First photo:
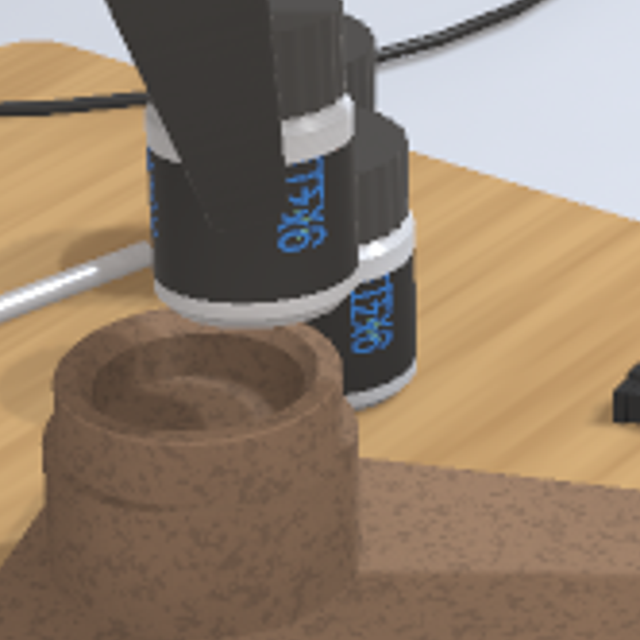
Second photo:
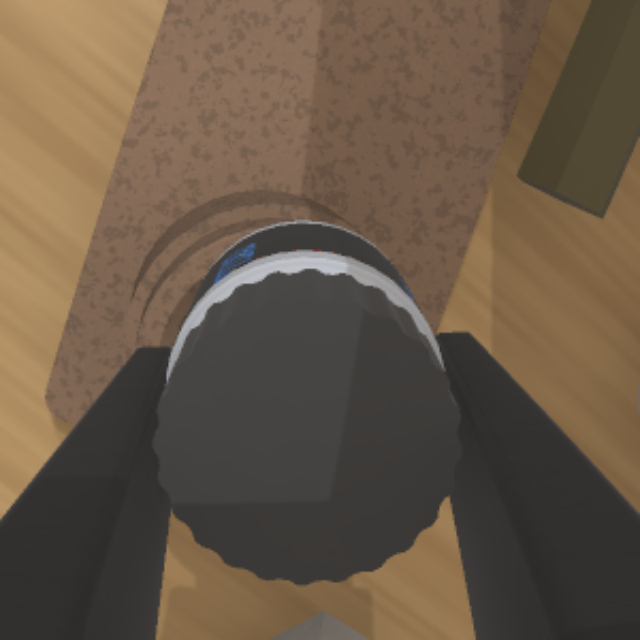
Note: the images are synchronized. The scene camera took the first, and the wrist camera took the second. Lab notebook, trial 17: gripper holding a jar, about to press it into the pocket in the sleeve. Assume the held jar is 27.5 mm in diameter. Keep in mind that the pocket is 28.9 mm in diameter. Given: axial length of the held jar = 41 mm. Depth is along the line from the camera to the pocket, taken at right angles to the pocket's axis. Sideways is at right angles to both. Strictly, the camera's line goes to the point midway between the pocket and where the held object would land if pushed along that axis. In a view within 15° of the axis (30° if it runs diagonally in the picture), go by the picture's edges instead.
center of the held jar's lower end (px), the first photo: [257, 295]
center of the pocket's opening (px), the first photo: [197, 370]
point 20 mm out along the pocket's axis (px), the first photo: [191, 238]
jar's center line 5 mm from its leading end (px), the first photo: [256, 260]
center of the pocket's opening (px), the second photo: [277, 369]
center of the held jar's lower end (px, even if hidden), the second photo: [302, 329]
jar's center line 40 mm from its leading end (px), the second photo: [308, 446]
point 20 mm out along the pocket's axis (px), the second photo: [293, 416]
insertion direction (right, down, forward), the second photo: [-0.04, -0.20, 0.98]
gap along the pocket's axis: 12.0 mm
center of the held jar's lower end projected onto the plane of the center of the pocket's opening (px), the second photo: [292, 307]
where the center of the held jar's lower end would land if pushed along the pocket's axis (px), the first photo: [261, 374]
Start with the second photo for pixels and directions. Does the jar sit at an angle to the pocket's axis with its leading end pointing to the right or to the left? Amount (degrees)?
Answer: right, 6 degrees
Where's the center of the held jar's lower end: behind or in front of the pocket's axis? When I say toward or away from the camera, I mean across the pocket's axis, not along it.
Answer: in front
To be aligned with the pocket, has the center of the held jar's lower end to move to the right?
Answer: no
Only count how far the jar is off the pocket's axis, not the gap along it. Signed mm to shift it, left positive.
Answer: 5.0 mm
